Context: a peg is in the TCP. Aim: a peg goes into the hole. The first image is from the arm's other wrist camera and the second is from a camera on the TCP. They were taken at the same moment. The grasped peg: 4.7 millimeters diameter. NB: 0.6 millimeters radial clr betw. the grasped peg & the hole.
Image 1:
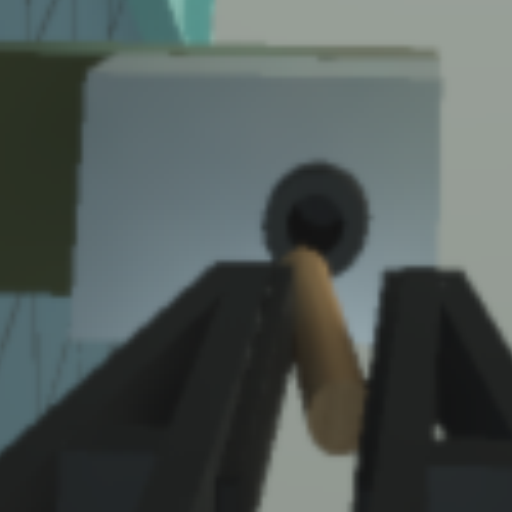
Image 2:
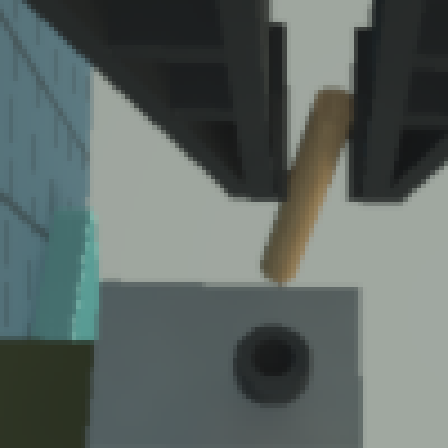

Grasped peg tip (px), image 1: (301, 277)
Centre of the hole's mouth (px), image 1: (315, 225)
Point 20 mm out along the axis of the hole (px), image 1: (303, 269)
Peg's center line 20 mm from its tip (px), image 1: (320, 346)
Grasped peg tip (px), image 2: (278, 266)
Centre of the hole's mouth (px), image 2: (273, 357)
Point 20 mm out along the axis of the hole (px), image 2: (277, 287)
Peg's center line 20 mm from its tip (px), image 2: (307, 184)
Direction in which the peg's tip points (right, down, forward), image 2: [-0.28, 0.44, 0.85]
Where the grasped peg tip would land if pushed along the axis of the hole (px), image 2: (273, 355)
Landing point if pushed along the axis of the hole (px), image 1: (315, 222)
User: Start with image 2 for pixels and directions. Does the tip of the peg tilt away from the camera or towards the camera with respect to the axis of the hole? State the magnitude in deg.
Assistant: 1.4 degrees away
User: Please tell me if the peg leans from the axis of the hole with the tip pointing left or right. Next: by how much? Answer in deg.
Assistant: 7.7 degrees left
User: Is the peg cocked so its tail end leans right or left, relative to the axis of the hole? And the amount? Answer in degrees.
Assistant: 7.7 degrees right
